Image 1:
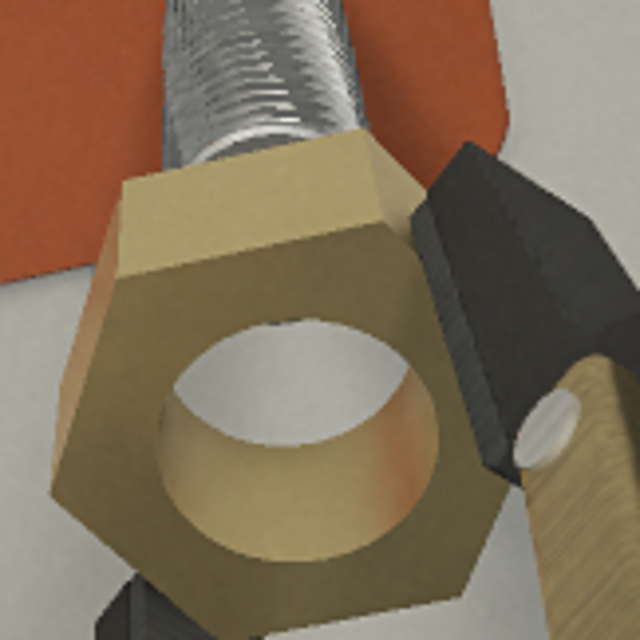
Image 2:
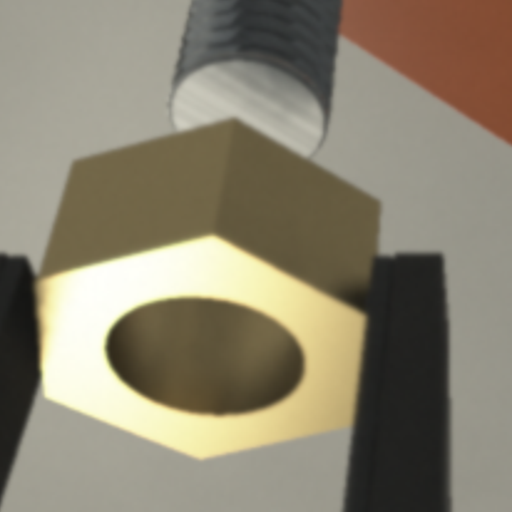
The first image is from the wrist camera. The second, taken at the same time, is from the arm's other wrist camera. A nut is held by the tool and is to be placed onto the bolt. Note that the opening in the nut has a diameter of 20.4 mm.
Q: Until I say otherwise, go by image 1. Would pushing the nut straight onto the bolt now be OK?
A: Yes. It's lined up and straight, so guide it straight on.
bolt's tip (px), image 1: [274, 230]
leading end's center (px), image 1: [286, 335]
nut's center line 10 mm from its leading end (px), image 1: [292, 397]
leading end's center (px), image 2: [226, 238]
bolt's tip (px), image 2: [248, 120]
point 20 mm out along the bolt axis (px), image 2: [227, 239]
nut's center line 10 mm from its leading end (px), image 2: [214, 306]
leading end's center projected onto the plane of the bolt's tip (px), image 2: [247, 119]
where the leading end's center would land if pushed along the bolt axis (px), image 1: [275, 230]
